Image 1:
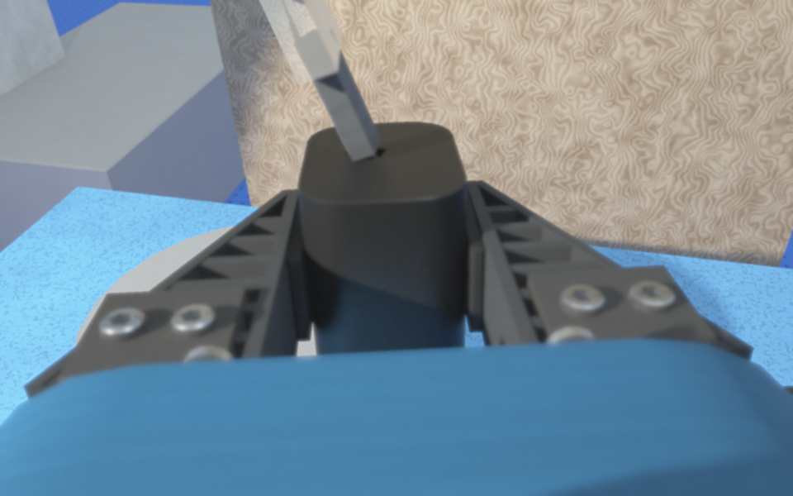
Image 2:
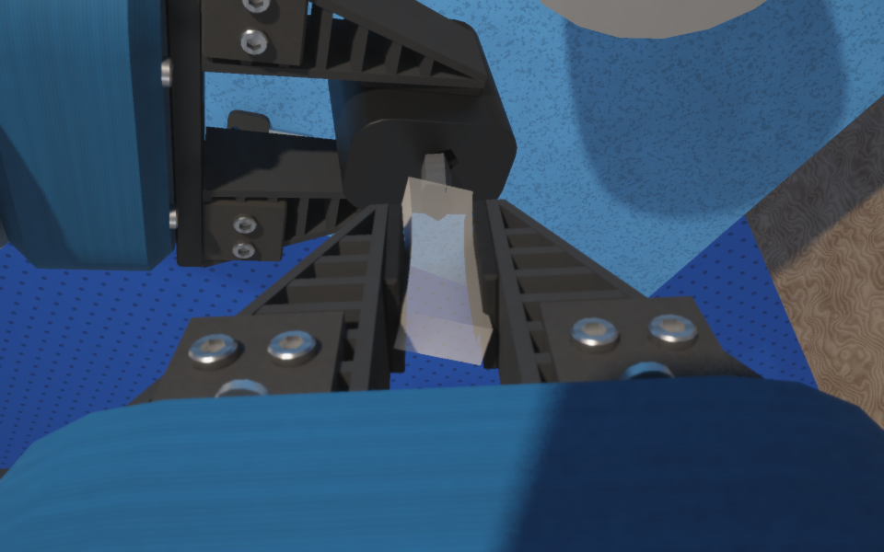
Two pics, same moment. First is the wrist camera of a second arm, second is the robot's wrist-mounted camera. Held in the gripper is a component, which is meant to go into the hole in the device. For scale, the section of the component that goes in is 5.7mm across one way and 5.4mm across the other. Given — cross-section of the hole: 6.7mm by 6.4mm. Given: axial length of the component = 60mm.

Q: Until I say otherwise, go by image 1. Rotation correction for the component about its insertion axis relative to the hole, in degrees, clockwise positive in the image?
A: -4
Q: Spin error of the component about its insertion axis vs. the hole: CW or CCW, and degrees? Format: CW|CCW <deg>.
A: CW 4
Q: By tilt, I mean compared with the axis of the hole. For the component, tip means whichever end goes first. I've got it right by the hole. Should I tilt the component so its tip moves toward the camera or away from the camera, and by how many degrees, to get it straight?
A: Tip toward the camera, 13°
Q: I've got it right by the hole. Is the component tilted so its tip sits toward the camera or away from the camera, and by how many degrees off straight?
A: Tip away from the camera, 13°
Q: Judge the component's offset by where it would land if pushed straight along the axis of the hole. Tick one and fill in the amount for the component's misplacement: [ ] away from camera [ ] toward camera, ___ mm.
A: Toward camera, 1.6 mm
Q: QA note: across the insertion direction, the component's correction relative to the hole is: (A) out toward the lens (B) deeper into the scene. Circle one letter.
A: B
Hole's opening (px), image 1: (365, 152)
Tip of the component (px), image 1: (364, 149)
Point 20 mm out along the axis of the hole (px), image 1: (357, 20)
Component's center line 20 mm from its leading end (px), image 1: (308, 33)
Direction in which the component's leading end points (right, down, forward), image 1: [0.35, 0.69, 0.63]
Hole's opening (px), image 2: (442, 162)
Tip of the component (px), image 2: (435, 165)
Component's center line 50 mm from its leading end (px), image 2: (441, 297)
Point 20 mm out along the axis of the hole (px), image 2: (461, 236)
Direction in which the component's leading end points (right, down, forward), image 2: [-0.02, -0.49, 0.87]
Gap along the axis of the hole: 1.2 mm
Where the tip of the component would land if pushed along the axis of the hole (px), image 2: (434, 161)
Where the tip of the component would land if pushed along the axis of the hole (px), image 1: (364, 156)
